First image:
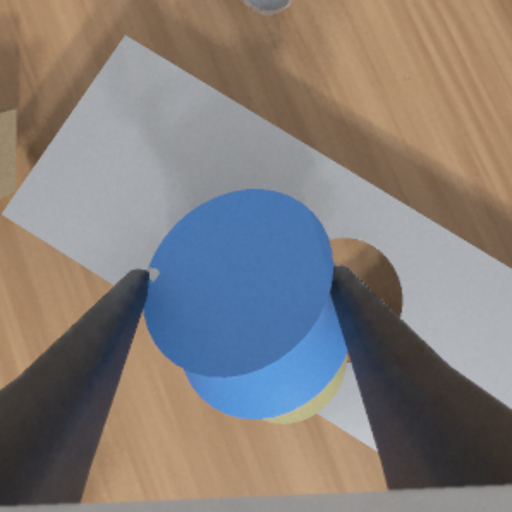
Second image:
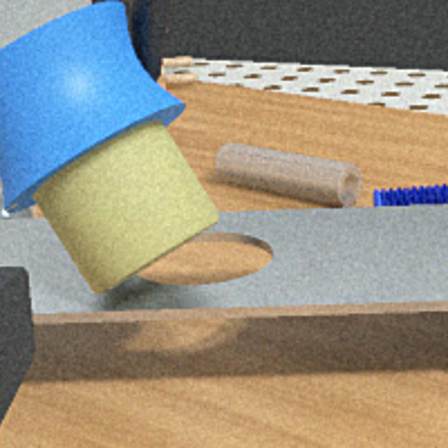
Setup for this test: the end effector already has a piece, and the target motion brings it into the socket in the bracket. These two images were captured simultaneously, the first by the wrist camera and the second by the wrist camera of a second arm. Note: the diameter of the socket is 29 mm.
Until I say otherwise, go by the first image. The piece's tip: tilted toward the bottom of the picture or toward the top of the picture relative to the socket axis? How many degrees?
down, 28.5°

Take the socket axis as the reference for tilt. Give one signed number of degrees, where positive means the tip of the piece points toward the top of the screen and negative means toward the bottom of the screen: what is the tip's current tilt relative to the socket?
-28.5

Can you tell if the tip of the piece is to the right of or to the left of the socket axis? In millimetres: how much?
left, 13.9 mm

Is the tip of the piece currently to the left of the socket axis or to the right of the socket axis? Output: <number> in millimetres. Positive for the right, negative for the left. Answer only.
-13.9

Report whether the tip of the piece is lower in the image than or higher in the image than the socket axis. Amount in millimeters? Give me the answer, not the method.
lower, 13.2 mm

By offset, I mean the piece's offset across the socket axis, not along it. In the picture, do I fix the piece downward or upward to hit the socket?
Fix it upward in the picture.

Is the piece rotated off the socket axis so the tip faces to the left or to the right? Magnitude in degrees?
right, 17.2°

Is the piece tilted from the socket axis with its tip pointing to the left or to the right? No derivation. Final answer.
right
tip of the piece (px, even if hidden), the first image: (290, 362)
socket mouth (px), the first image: (345, 298)
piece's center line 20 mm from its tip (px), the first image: (267, 325)
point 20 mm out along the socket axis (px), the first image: (356, 305)
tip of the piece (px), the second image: (159, 257)
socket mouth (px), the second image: (202, 257)
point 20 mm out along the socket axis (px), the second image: (194, 163)
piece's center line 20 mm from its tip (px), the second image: (102, 166)
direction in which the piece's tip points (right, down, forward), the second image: [0.53, 0.85, 0.06]
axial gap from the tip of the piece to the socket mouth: 7.5 mm
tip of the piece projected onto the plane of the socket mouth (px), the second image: (163, 294)
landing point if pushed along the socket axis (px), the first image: (288, 357)
